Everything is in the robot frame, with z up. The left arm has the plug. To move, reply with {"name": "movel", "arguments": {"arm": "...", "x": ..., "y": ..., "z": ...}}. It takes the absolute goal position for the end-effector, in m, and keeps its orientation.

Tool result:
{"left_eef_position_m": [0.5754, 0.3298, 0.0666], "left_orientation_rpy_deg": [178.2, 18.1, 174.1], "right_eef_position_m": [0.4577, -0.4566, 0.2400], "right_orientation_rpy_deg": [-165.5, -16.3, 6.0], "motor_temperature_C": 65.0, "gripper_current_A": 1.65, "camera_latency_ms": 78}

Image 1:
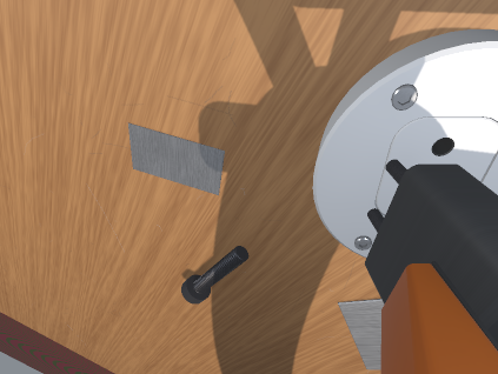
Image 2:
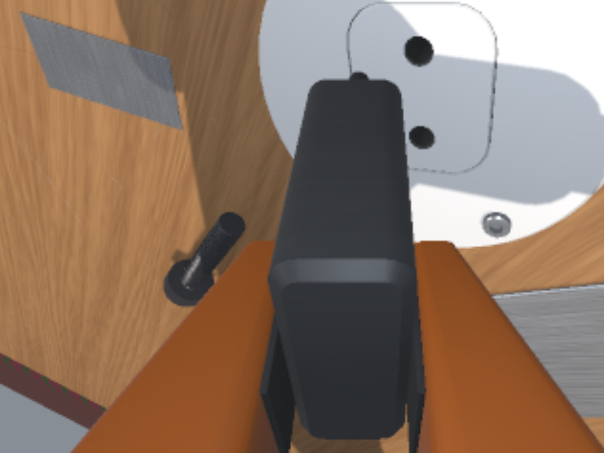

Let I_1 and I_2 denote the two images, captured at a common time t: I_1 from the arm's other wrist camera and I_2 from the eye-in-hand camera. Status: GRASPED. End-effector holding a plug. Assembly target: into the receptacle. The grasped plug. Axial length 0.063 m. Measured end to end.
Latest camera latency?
78 ms
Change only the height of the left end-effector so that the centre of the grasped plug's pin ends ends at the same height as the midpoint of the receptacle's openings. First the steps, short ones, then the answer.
Now at [0.5754, 0.3298, 0.0666]
Move by [0.0000, 0.0000, -0.0010]
x: 0.5754 + 0.0000 = 0.5754
y: 0.3298 + 0.0000 = 0.3298
z: 0.0666 - 0.0010 = 0.0656
So: {"name": "movel", "arguments": {"arm": "left", "x": 0.5754, "y": 0.3298, "z": 0.0656}}
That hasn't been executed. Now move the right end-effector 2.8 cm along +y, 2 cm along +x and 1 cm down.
{"name": "movel", "arguments": {"arm": "right", "x": 0.4777, "y": -0.4286, "z": 0.2300}}
